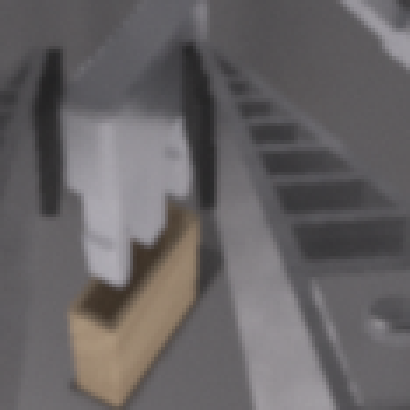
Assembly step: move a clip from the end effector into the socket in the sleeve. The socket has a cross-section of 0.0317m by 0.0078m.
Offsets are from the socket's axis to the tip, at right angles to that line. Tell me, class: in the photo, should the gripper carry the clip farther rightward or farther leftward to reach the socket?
It should carry it farther leftward.
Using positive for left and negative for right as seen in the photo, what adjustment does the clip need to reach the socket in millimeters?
+1.3 mm
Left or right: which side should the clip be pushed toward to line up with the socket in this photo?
left
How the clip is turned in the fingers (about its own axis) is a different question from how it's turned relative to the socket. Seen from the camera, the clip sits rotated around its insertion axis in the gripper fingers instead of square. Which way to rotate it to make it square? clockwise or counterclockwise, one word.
counterclockwise
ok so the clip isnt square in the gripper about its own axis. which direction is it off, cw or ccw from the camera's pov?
cw
